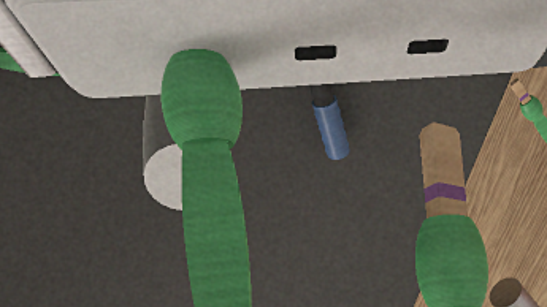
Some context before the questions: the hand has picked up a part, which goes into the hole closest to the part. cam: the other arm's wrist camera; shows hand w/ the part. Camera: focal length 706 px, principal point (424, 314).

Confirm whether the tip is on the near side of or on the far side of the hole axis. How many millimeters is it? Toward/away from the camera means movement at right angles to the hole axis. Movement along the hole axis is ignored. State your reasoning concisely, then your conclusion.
Tip at (439, 128), hole at (427, 46)
Gap along the axis ≈ 14.0 mm
Pushed straight in, it lands at (426, 39)
Its miss has a component of 7.7 px to the near side
Scale that way ≈ 3.28 px/mm
Offset = 7.7 / 3.28 = 2.3 mm
Answer: 2.3 mm to the near side
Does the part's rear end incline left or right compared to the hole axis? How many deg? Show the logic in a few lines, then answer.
Tip at (439, 128)
20 mm back along its center line: (451, 261)
If it were straight, that would be at (458, 262)
The difference has a component of 6.7 px left
At about 7.05 px/mm, that's 6.7 / 7.05 = 1.0 mm
Its rear end leans asin(1.0 / 20) = 3° that way, so its tip points right
Answer: 3 degrees left
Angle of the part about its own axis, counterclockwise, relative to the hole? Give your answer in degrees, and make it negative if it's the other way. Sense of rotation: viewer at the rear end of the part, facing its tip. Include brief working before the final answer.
Across its tip, its midline runs from (427, 125) to (450, 132)
Matched to the hole, that would run from (423, 129) to (454, 128)
So it's rolled about 31° clockwise
Answer: -31
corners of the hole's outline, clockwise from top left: (409, 40), (450, 38), (445, 52), (406, 54)
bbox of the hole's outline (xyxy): [406, 38, 450, 54]
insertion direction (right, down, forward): [-0.14, -0.98, 0.11]
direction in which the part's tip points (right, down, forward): [-0.09, -0.98, 0.16]
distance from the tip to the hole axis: 2.4 mm
